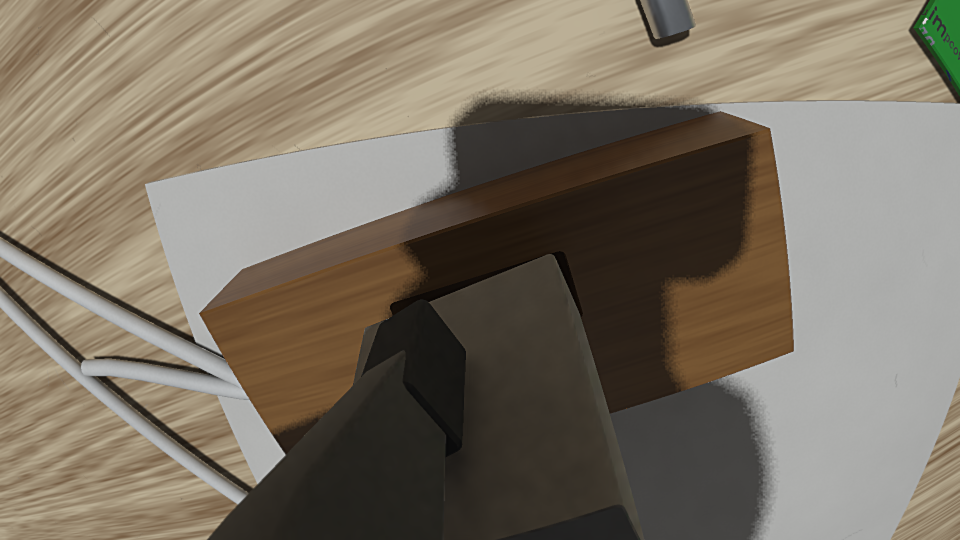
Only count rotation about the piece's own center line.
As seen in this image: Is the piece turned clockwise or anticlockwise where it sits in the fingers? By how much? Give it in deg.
clockwise, 9°
